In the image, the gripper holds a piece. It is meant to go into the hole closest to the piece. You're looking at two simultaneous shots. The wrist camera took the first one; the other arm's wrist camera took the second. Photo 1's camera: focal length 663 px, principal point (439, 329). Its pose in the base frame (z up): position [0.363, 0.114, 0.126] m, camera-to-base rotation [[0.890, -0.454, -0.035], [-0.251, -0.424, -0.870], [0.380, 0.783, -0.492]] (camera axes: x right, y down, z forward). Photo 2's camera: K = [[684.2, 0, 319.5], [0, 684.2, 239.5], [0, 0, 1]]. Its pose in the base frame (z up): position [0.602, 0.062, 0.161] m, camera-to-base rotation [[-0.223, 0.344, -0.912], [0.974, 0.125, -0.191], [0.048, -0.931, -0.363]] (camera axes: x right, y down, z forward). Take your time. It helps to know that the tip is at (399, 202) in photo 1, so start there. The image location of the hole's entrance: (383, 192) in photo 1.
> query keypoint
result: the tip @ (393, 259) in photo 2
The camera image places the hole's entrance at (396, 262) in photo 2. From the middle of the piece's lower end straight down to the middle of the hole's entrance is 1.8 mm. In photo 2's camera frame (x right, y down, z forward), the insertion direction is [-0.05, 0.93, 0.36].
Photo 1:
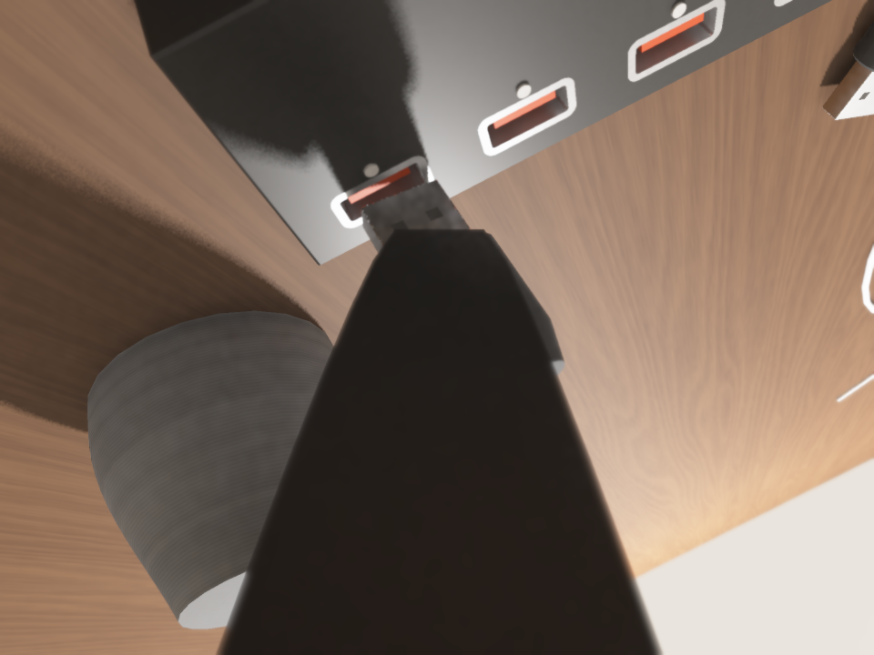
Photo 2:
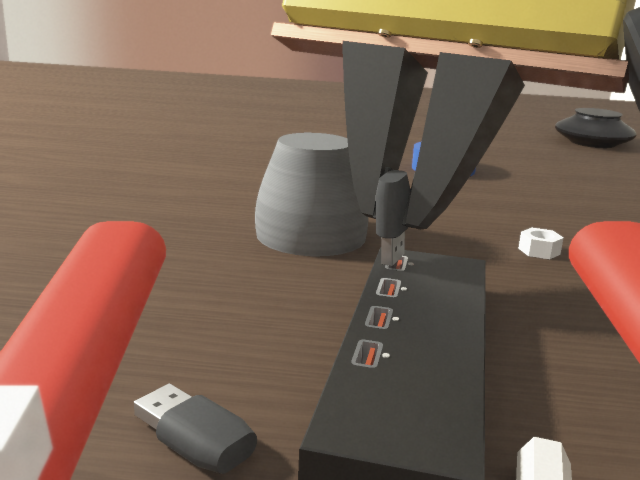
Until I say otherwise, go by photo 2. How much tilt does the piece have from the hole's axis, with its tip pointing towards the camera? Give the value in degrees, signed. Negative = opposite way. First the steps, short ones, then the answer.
Tip at (393, 259)
30 mm back along its center line: (393, 184)
If it were straight, that would be at (400, 182)
The difference has a component of 1.6 px nearer to the camera
At about 0.78 px/mm, that's 1.6 / 0.78 = 2.1 mm
Its rear end leans asin(2.1 / 30) = 4° that way, so its tip points further from the camera
Answer: -4
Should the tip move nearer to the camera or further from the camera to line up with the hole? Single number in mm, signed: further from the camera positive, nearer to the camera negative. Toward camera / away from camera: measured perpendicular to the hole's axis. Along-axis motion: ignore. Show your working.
Photo 2: tip at (393, 259), hole at (396, 262)
Photo 1: tip at (399, 202), hole at (383, 192)
Let g be the gap along the axis, d the offset away from photo 2's camera, and s the offset to the right in photo 2
s ≈ -1.5 mm
In photo 2 it looks 1.2 mm out along the axis: 0.92 g + 0.39 d = 1.2
In photo 1 it looks 1.4 mm across the axis (right is positive): -0.99 d - 0.11 s = 1.4
Solving: g = 1.8 mm, d = -1.2 mm
Answer: 1.2
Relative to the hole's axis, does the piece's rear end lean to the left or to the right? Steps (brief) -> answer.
Tip at (393, 259)
30 mm back along its center line: (393, 184)
If it were straight, that would be at (400, 182)
The difference has a component of 7.0 px to the left
At about 2.79 px/mm, that's 7.0 / 2.79 = 2.5 mm
Its rear end leans asin(2.5 / 30) = 5° that way, so its tip points to the right
Answer: left
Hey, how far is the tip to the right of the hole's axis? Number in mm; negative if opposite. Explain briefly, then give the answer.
Tip at (393, 259), hole at (396, 262)
Gap along the axis ≈ 1.8 mm
Pushed straight in, it lands at (392, 263)
Its miss has a component of 3.9 px to the left
Scale that way ≈ 2.66 px/mm
Offset = 3.9 / 2.66 = 1.5 mm
Answer: -1.5
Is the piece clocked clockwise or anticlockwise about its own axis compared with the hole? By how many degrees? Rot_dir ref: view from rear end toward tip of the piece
clockwise, 16 degrees
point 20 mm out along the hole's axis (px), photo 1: (436, 298)
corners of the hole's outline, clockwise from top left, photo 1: (338, 202), (417, 161), (426, 183), (351, 222)
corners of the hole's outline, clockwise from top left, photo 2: (392, 255), (405, 257), (401, 269), (388, 267)
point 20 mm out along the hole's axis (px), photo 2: (401, 212)
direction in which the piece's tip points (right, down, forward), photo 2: [0.04, 0.91, 0.42]
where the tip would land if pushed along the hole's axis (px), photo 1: (394, 194)
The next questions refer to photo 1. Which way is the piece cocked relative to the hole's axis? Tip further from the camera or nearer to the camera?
nearer
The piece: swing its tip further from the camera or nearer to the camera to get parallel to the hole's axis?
further
